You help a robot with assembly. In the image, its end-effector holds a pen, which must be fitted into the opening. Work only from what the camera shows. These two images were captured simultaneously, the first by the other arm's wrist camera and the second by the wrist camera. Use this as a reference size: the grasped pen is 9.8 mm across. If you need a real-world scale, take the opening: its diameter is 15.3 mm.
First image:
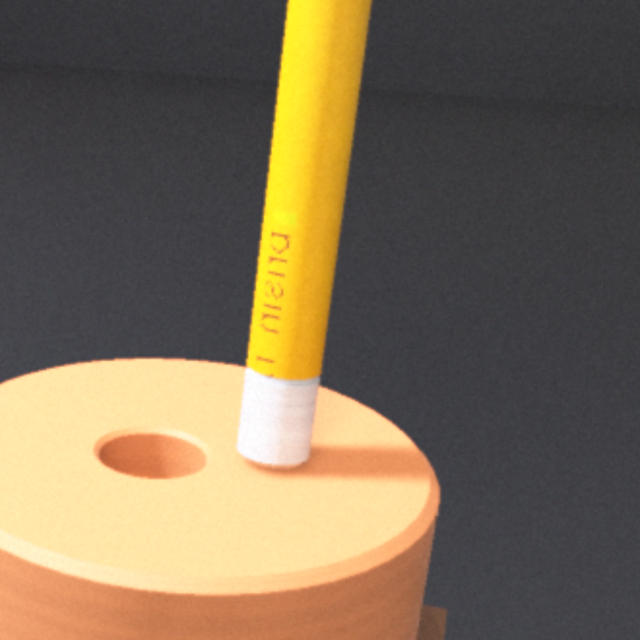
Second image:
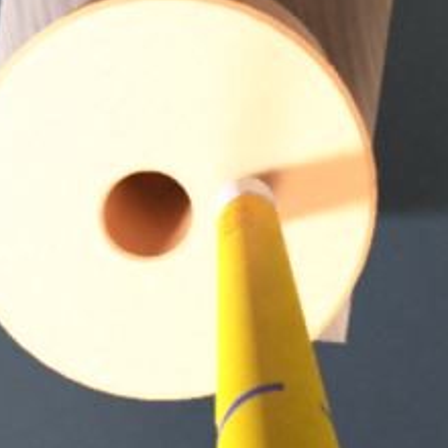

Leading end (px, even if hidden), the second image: (245, 204)
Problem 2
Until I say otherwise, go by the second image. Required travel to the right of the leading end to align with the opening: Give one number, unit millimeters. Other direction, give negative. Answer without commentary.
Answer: -16.2
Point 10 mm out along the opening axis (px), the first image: (156, 386)
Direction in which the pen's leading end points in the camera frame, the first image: [-0.06, 0.94, 0.33]
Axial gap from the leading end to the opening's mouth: 0.4 mm
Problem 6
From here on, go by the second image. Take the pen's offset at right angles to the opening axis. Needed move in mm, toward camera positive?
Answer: -3.7 mm
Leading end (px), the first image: (272, 457)
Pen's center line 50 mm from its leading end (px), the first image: (319, 87)
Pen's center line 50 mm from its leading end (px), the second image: (258, 305)
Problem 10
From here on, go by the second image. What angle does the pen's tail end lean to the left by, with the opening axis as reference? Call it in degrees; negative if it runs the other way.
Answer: -1
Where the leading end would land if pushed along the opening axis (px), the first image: (272, 460)
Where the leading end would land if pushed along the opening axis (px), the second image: (245, 203)
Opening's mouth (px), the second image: (147, 215)
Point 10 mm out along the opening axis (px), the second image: (142, 235)
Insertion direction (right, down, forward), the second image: [-0.06, -0.09, 0.99]
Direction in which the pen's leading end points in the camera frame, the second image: [-0.08, -0.02, 1.00]
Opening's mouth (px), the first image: (152, 451)
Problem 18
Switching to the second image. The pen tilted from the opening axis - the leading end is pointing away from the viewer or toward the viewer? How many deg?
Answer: Away, 4°
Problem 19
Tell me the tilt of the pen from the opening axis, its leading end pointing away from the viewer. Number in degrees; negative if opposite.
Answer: 4
